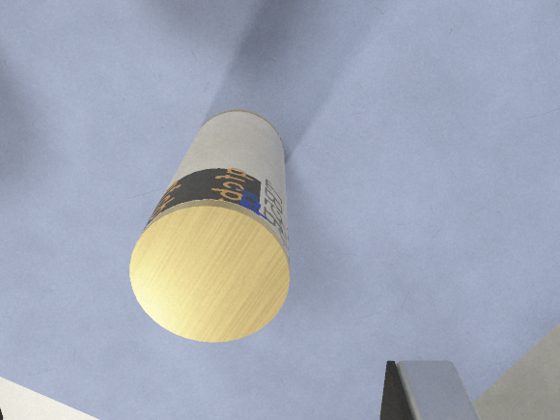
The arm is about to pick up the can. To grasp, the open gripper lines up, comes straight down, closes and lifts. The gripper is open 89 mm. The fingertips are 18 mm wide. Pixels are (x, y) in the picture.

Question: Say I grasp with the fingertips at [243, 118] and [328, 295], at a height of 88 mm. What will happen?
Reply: It slips out as the fingers close.
